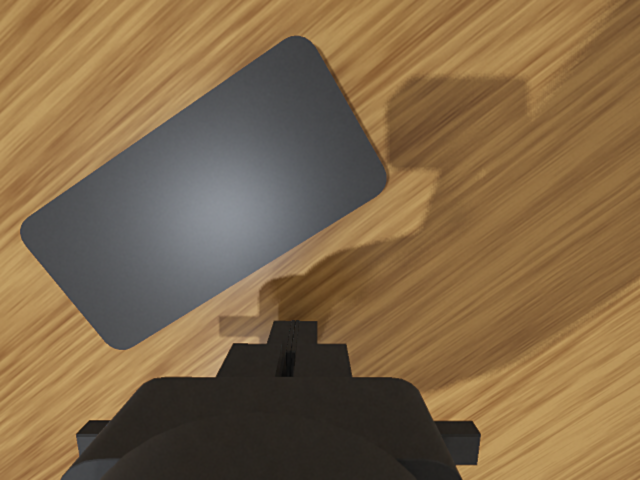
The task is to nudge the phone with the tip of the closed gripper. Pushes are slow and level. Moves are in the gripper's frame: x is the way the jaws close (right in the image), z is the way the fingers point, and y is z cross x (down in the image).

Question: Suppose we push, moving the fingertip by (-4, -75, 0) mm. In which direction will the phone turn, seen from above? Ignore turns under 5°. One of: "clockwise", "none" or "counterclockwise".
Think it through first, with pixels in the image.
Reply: The push goes from (295, 336) to (286, 181).
In the image, it goes mostly up.
The center of mass is at (205, 206).
The push's line passes right of the center of mass.
Pushing up, right of the center of mass, turns it counterclockwise.
Answer: counterclockwise

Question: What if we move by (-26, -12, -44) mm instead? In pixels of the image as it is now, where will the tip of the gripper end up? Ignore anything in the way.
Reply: (210, 367)
